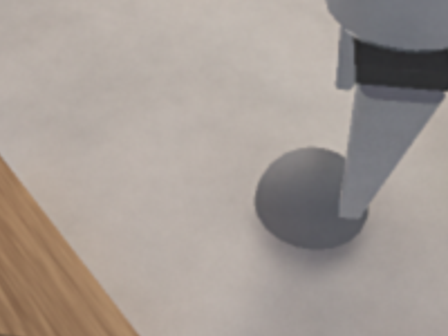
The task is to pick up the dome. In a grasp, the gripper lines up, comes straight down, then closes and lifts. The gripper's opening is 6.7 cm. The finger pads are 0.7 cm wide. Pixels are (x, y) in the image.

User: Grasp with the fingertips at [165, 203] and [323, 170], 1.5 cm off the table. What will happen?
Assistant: A finger hits the dome on the way in.
